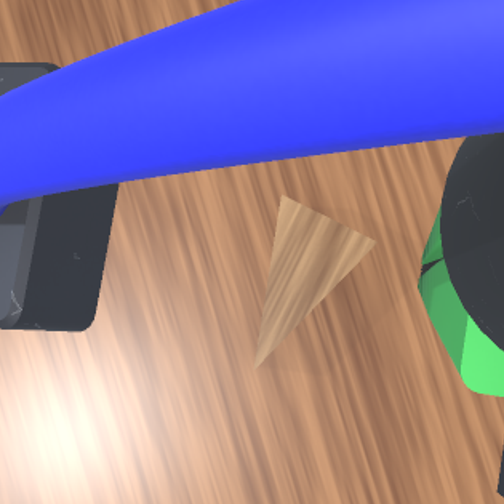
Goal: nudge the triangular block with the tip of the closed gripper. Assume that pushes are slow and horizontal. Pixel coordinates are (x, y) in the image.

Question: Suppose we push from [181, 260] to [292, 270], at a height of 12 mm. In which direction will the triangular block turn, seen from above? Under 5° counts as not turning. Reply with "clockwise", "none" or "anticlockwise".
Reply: none
